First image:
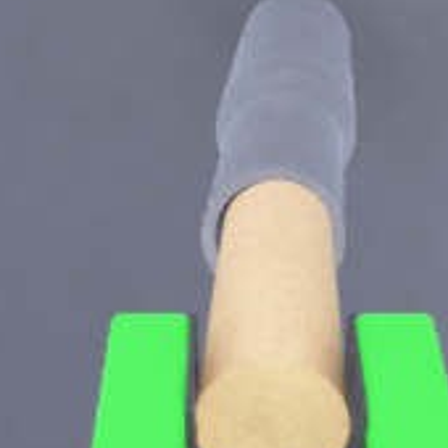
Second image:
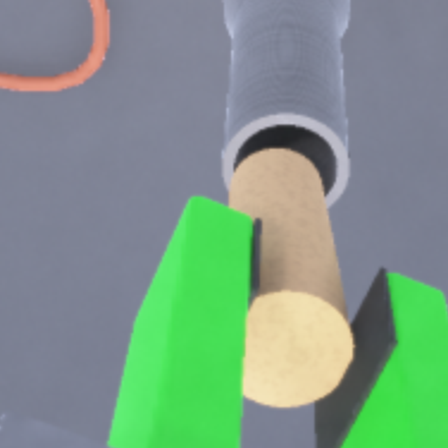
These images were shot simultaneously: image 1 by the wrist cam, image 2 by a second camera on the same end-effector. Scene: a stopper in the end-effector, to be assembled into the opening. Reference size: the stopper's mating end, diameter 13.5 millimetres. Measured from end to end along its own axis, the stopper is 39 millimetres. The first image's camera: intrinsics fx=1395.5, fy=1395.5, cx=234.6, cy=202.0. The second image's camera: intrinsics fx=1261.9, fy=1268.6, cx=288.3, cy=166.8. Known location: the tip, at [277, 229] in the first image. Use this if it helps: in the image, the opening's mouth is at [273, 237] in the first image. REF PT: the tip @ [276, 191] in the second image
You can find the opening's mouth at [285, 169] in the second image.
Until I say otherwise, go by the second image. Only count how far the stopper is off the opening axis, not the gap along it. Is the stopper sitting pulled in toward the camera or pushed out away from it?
Pushed out away from the camera, 1.7 mm.
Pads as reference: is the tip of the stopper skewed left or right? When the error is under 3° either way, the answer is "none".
none
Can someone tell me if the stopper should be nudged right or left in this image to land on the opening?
It should be nudged right.
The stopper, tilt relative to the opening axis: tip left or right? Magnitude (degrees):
Left, 2°
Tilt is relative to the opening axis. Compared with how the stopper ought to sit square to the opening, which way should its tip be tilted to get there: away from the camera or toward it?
Toward it
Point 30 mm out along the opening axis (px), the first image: [261, 336]
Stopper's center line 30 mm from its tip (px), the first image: [273, 370]
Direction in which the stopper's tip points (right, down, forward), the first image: [0.04, -0.44, 0.90]
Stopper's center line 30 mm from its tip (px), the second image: [283, 305]
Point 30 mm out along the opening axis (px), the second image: [285, 310]
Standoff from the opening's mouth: 2.9 mm
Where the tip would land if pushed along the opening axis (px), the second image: [276, 179]
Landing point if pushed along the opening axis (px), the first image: [278, 221]
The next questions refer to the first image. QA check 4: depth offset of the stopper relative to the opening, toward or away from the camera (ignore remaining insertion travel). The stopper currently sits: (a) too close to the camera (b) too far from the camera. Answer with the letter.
a
